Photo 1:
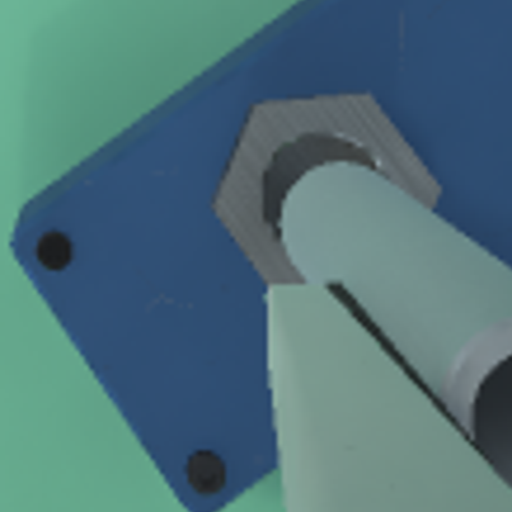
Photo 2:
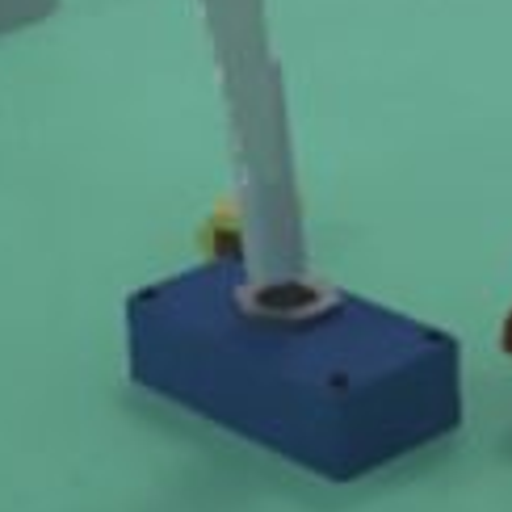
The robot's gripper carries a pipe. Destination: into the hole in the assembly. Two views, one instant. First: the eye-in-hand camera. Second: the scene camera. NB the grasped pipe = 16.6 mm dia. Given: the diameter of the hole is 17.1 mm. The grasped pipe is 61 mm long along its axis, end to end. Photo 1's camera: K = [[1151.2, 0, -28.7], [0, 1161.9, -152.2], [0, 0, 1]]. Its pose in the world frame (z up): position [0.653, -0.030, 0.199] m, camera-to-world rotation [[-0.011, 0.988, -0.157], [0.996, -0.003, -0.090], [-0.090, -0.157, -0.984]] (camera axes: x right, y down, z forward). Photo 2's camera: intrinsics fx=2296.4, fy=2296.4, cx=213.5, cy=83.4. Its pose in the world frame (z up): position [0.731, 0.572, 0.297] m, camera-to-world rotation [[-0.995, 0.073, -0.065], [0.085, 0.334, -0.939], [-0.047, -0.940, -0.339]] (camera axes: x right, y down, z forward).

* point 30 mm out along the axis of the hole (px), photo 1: [382, 236]
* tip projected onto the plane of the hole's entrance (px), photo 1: [330, 216]
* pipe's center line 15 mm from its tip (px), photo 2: [270, 220]

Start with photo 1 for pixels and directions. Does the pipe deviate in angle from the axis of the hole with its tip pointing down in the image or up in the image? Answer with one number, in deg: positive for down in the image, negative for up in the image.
-5

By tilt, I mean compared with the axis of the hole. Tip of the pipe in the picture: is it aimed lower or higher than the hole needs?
higher

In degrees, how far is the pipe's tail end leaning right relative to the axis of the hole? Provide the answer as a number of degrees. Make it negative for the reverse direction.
2

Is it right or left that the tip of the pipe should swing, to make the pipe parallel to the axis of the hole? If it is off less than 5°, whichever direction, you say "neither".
neither
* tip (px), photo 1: [344, 226]
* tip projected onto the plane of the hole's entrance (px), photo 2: [278, 296]
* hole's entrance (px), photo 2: [286, 295]
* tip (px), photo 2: [277, 269]
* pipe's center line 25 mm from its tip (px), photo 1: [404, 284]

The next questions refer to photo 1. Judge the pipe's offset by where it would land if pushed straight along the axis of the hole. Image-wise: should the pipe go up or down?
Up

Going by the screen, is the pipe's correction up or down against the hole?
The correction is up on the screen.
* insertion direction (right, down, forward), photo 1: [0.09, 0.16, 0.98]
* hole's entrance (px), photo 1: [326, 198]

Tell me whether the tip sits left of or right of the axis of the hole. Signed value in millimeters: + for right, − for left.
0.5
